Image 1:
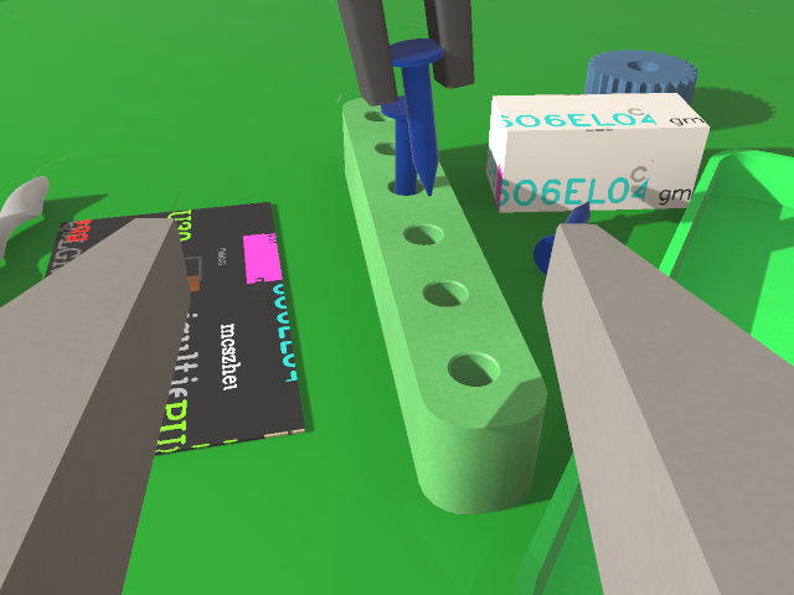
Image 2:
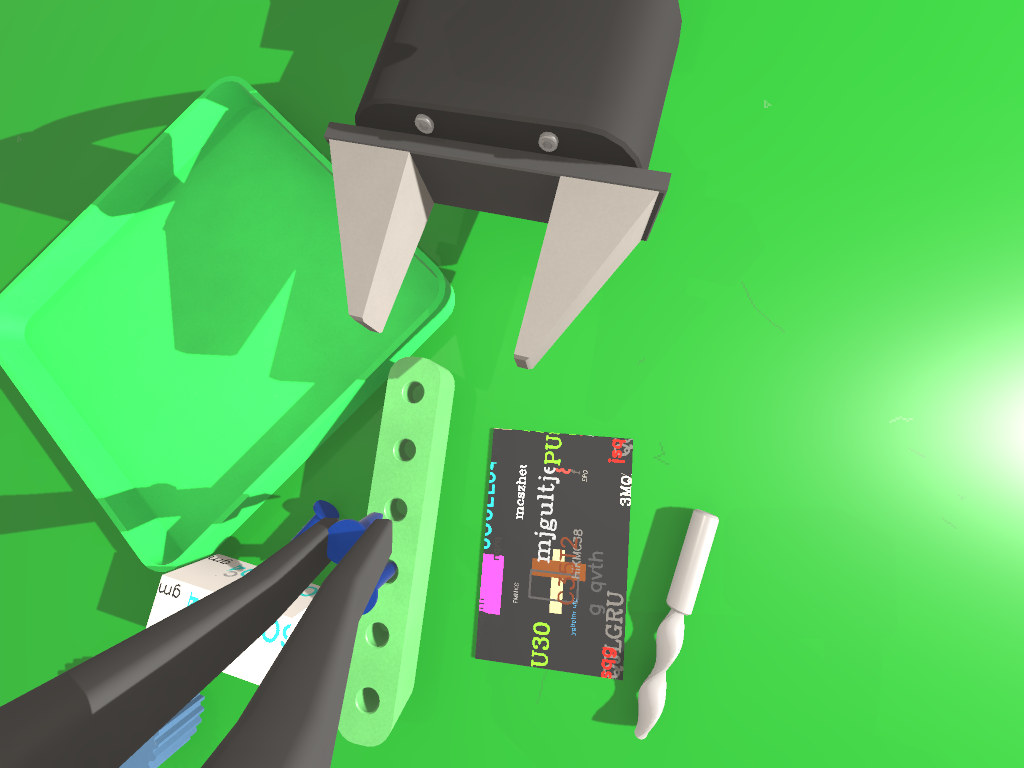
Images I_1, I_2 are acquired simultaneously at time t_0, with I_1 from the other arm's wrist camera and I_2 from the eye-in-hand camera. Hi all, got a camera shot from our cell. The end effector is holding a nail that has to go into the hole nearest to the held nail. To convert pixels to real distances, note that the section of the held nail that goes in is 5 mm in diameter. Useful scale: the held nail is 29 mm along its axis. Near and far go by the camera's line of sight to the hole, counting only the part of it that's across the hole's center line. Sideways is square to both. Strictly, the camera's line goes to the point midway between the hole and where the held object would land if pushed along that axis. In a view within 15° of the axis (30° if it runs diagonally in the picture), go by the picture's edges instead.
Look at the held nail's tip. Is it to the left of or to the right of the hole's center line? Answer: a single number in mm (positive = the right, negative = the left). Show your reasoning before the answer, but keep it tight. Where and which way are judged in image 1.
Tip at [429, 195], hole at [423, 234]
Gap along the axis ≈ 9.0 mm
Pushed straight in, it lands at [428, 234]
Its miss has a component of 4.9 px to the right
Scale that way ≈ 4.89 px/mm
Offset = 4.9 / 4.89 = 1.0 mm
So: +1.0
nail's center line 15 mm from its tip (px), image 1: [421, 124]
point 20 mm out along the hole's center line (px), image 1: [426, 143]
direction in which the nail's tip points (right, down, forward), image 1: [0.12, 0.79, 0.61]
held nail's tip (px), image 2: [381, 514]
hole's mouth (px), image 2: [395, 509]
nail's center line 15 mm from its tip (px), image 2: [365, 527]
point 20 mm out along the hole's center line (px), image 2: [368, 523]
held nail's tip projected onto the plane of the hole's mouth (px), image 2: [393, 508]
